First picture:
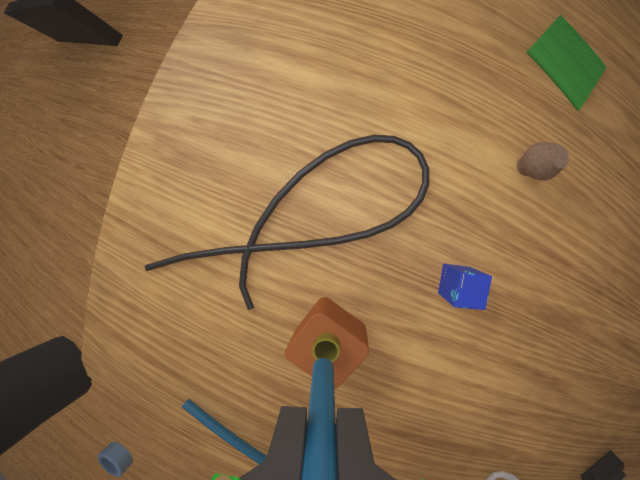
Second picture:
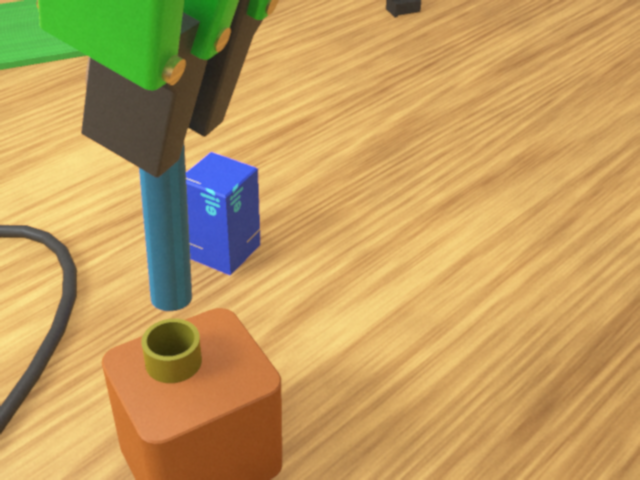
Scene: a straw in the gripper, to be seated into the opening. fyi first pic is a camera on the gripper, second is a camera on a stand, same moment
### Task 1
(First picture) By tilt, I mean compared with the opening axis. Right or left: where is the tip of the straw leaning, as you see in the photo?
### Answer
left

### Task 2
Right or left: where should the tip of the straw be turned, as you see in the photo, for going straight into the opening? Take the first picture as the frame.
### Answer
right

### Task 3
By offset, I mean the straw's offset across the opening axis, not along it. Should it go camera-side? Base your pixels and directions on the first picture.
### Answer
Yes.

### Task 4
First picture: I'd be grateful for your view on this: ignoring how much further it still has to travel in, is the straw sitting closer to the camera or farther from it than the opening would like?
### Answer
farther
